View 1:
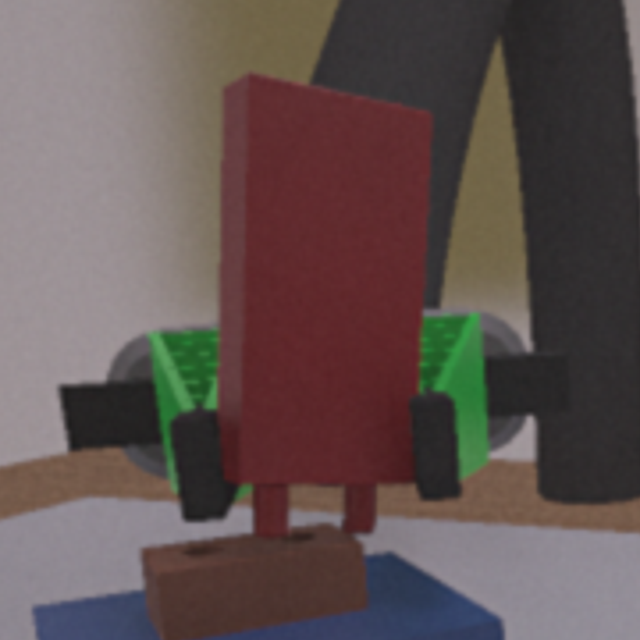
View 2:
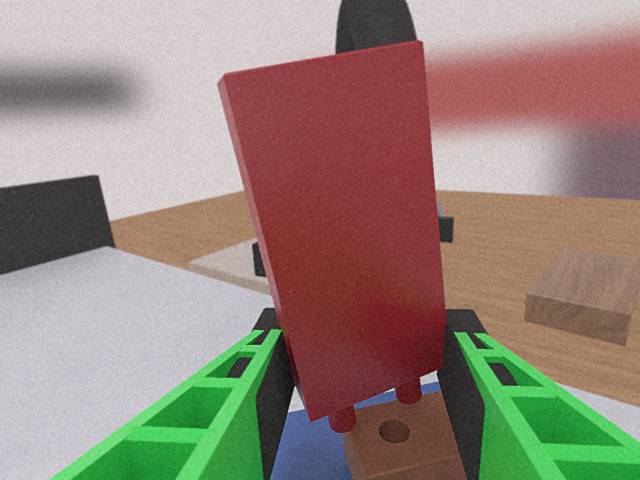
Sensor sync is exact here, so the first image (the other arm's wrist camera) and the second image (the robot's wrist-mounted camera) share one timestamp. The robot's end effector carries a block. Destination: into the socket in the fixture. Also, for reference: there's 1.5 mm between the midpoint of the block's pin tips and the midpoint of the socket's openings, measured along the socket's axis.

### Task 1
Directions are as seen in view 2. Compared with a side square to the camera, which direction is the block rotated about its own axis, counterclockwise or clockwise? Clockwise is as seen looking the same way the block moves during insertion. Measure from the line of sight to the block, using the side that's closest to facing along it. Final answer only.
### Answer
counterclockwise

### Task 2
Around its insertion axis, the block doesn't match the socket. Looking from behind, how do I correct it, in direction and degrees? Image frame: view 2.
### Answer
Clockwise by 6°

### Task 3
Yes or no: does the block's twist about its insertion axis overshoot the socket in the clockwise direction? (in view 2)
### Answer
No

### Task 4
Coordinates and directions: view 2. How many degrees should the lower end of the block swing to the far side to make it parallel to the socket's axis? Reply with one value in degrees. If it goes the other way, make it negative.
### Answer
-5

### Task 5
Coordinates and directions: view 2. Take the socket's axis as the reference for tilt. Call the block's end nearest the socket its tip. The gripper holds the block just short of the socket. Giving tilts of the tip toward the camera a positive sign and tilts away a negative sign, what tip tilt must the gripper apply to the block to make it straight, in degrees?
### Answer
+5°

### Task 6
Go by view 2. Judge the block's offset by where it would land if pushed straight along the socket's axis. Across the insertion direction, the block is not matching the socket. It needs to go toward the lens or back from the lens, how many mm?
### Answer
Toward the lens, 1.2 mm.

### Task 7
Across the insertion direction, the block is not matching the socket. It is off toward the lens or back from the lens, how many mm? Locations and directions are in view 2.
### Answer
Back from the lens, 1.2 mm.

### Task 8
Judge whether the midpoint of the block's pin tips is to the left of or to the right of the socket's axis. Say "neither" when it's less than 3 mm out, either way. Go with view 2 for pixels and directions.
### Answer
left

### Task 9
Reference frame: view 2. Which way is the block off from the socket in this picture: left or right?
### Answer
left

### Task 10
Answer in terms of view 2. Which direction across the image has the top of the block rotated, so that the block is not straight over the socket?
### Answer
Left

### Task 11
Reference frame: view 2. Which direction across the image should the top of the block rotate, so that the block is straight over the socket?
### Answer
Right

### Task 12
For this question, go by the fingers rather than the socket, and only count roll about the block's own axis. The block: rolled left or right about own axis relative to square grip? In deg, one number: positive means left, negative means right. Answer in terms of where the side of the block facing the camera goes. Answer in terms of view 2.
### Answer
-24
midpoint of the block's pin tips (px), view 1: (315, 534)
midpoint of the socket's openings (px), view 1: (251, 544)
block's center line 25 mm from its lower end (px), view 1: (320, 395)
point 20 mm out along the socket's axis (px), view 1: (240, 434)
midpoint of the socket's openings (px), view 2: (429, 423)
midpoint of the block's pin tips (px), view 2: (376, 409)
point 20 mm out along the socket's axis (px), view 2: (430, 345)
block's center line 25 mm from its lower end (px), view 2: (361, 317)
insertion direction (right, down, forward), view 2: [0.07, 0.95, 0.29]
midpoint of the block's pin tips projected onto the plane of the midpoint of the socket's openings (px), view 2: (377, 415)
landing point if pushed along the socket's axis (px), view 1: (316, 542)

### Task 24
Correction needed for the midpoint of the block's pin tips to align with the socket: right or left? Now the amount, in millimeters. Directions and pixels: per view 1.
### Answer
left, 11.4 mm

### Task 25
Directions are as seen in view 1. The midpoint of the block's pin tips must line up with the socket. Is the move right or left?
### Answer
left

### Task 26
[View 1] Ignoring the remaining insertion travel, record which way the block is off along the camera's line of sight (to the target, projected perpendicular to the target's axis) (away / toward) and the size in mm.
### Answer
Toward, 3.1 mm

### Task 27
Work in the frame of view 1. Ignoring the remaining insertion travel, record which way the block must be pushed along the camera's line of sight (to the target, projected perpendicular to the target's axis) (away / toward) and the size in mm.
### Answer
Away, 3.1 mm
